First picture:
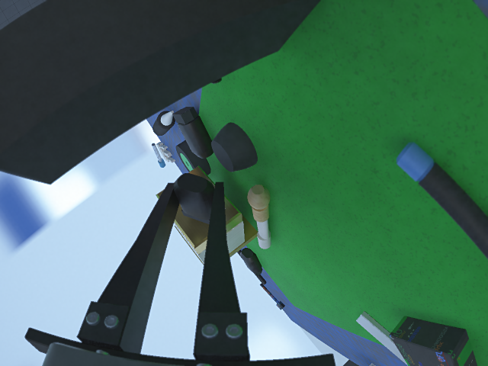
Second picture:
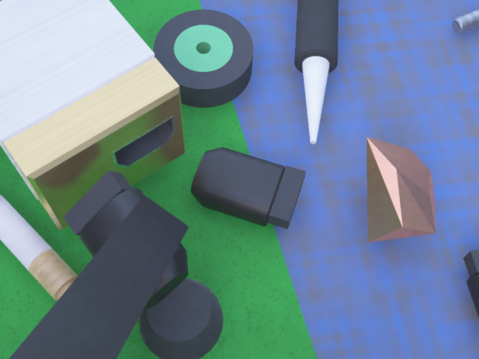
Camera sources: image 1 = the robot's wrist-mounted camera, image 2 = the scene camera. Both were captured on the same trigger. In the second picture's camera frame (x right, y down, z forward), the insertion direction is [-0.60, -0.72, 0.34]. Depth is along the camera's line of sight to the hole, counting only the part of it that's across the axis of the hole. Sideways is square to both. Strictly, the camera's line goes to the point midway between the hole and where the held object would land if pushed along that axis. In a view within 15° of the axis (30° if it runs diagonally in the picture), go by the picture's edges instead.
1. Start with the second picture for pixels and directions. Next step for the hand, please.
Swing the gripped workpiece's back end 2° nearer to the camera, pivoting on its leading end. Roll it 31° clockwise, as seen from its back end. Move the gripped workpiece 23.4 mm to the right and 4.4 mm further from the camera. Then slide it straight in.
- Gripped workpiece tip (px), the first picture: (201, 212)
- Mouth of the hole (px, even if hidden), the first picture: (186, 194)
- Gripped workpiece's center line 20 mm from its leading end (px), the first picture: (197, 199)
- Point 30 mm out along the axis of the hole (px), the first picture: (176, 173)
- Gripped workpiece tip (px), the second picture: (96, 194)
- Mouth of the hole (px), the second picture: (145, 145)
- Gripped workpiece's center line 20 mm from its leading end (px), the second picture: (129, 240)
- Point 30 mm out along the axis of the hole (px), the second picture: (194, 208)
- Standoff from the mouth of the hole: 6.7 mm
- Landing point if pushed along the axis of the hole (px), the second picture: (86, 180)
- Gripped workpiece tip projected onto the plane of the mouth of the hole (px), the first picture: (202, 216)
